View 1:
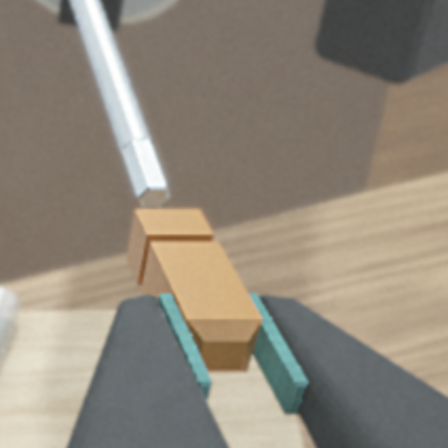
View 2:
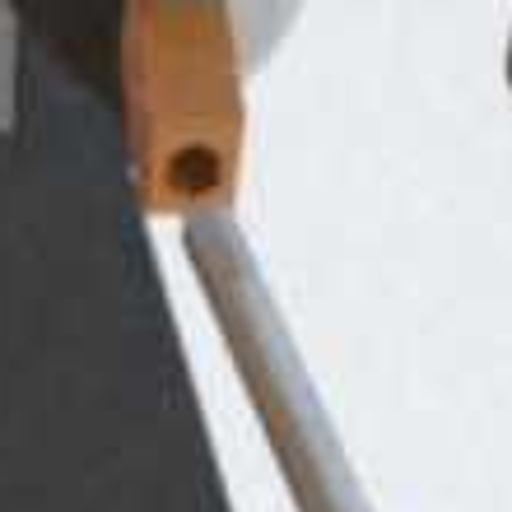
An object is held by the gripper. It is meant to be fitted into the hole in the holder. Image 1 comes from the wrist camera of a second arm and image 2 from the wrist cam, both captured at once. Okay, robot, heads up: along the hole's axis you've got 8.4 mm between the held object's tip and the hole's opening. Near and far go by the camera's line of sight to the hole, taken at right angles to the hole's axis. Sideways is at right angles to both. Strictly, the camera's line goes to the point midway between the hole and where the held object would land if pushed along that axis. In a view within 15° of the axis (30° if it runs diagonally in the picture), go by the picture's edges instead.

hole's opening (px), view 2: (193, 171)
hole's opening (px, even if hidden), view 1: (161, 232)
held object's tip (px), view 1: (154, 198)
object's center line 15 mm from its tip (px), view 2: (262, 350)
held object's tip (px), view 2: (204, 222)

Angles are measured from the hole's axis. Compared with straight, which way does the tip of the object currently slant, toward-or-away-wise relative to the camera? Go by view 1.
Away from the camera

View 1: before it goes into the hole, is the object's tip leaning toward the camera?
no
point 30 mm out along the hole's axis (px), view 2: (231, 431)
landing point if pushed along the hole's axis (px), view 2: (194, 155)
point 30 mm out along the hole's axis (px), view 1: (107, 123)

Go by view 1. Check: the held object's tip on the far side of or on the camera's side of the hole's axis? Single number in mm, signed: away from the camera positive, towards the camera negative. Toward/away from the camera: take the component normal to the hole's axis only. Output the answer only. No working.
0.7

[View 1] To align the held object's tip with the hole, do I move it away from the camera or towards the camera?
towards
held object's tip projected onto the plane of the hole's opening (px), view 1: (172, 232)
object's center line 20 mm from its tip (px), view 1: (122, 107)

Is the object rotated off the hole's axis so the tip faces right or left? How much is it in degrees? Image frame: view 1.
5° left

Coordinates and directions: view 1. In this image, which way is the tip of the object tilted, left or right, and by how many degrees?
Left, 5 degrees

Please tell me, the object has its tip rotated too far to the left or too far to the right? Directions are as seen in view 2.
Too far to the left.

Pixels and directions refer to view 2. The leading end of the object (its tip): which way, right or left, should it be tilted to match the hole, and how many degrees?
Right, 10°
